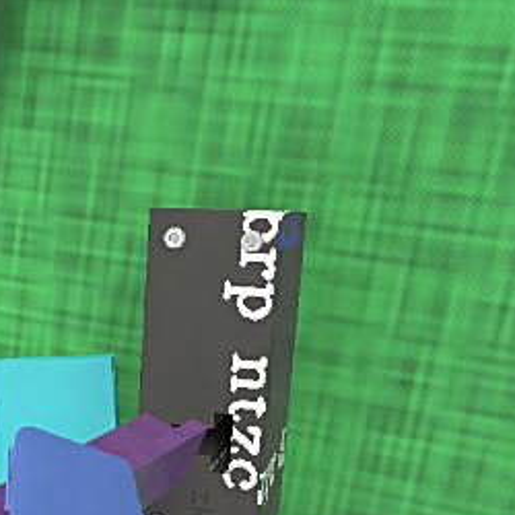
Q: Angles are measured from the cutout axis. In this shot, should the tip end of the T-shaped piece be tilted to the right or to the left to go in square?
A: It should be tilted to the left.
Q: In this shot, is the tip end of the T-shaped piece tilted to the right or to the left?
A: It's tilted to the right.
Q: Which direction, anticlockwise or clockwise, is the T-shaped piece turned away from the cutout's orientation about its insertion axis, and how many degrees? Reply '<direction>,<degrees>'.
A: clockwise,20
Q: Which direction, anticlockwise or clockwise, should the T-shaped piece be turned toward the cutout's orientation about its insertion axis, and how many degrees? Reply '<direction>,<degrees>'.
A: anticlockwise,20
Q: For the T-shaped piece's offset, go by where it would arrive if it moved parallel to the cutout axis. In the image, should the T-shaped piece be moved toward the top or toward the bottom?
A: Bottom
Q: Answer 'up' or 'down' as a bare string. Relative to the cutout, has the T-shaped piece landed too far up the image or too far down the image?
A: up
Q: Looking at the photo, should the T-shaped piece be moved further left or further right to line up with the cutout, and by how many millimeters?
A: Further right, 3.5 mm
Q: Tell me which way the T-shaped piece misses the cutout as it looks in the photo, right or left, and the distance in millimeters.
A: Left, 3.5 millimeters
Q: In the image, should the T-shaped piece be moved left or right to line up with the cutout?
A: Right
